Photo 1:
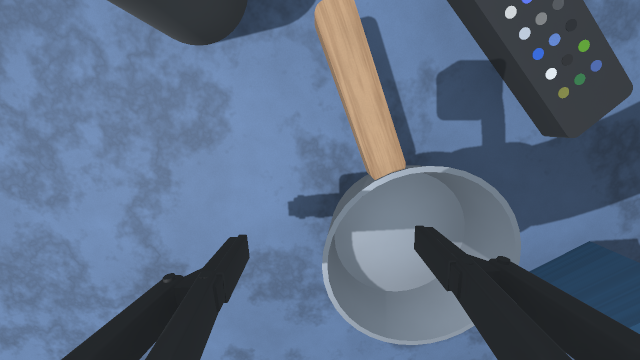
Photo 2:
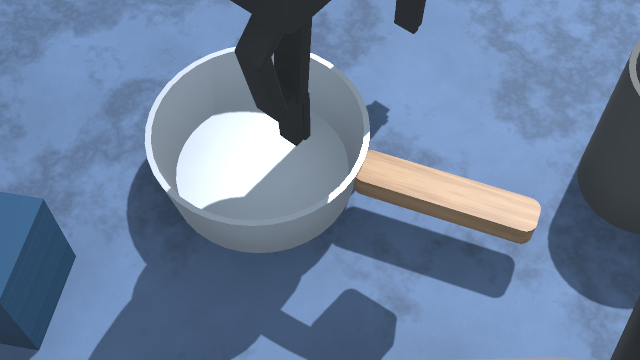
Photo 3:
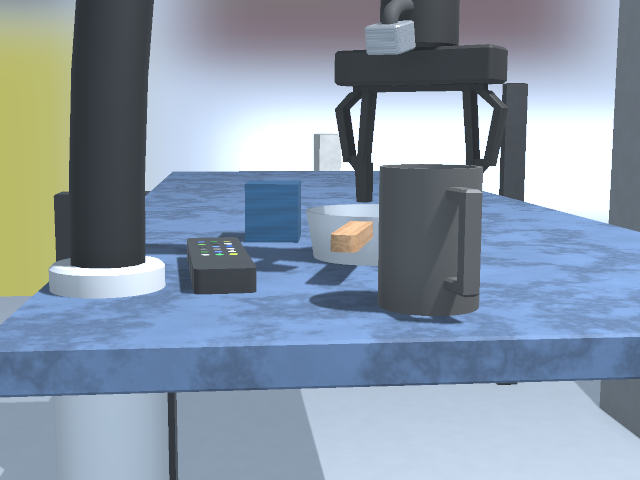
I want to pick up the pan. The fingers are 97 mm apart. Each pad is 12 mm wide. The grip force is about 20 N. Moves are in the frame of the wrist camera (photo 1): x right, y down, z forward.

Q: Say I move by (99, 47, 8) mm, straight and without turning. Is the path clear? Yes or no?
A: Yes
